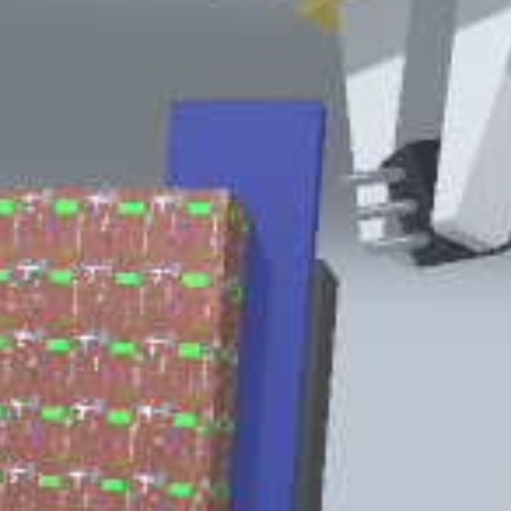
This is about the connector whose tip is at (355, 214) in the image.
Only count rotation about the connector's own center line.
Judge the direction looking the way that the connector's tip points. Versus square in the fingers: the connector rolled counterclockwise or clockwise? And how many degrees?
clockwise, 14°
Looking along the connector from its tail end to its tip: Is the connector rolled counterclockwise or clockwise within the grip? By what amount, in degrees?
clockwise, 14°
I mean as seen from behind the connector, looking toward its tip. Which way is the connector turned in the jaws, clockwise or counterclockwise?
clockwise
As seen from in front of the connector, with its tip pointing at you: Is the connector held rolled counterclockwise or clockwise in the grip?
counterclockwise
